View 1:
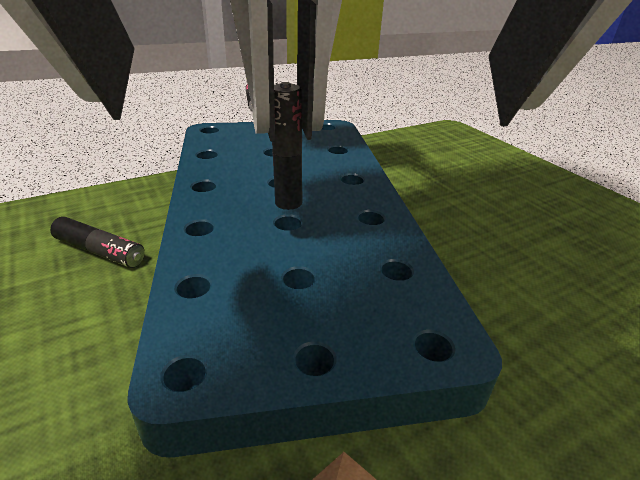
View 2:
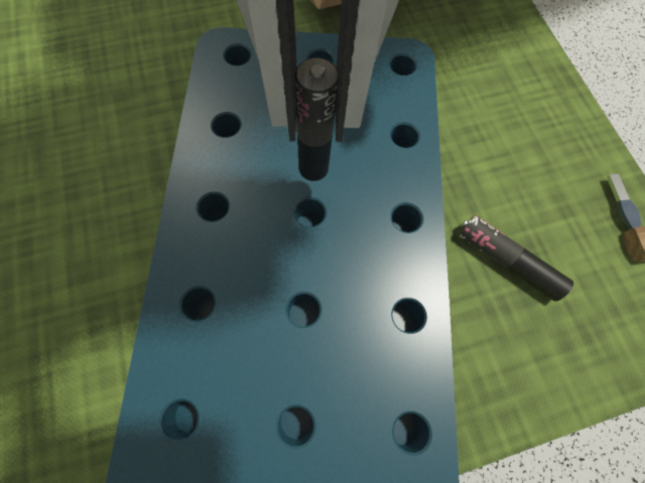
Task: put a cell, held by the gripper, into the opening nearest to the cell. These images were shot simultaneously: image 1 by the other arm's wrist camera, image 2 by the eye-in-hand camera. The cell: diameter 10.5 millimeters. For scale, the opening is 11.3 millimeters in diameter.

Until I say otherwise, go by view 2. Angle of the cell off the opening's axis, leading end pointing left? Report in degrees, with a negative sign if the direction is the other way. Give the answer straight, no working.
+1
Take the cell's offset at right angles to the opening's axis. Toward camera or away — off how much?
10.0 mm away from the camera.
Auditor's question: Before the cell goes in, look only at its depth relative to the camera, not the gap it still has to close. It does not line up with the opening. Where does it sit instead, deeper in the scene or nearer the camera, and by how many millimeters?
Deeper in the scene, 10.0 mm
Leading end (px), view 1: (288, 203)
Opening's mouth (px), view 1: (287, 222)
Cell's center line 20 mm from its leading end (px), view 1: (287, 155)
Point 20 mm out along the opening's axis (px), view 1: (287, 179)
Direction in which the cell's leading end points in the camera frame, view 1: [-0.02, 0.82, 0.57]
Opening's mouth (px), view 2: (310, 212)
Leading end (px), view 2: (313, 168)
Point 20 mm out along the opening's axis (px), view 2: (309, 187)
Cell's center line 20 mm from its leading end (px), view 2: (314, 134)
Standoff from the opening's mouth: 15.1 mm
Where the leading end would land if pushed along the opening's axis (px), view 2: (313, 188)
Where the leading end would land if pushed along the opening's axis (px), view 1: (288, 235)
